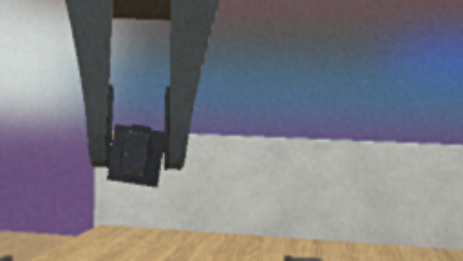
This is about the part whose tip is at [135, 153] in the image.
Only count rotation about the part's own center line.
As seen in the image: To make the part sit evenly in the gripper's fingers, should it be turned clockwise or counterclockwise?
counterclockwise
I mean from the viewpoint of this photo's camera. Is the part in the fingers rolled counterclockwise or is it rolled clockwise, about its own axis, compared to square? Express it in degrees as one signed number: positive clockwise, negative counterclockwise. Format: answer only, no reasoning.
7
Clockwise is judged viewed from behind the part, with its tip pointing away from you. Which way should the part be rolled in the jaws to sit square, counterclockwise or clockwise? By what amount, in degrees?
clockwise, 7 degrees
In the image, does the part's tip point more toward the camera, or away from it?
toward
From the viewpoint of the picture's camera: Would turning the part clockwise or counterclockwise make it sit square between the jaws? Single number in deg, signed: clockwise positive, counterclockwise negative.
-7
